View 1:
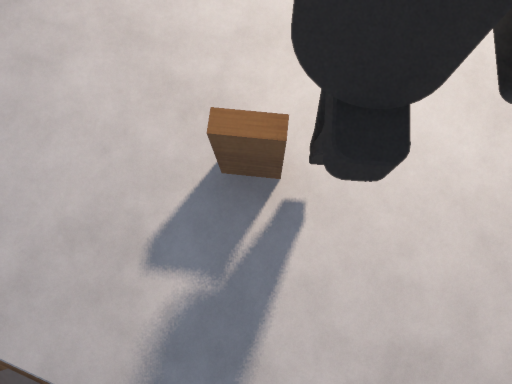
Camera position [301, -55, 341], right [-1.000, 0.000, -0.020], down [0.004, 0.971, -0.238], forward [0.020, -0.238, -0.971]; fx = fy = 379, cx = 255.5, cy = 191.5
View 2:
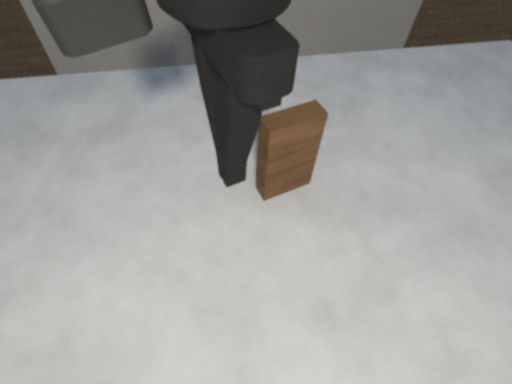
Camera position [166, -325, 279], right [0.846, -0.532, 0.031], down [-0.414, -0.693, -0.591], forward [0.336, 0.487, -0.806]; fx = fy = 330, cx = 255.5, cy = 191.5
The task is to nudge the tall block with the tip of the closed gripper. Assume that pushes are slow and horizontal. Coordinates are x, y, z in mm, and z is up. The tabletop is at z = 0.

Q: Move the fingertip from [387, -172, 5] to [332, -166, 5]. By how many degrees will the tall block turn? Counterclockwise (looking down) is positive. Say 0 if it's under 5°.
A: 0
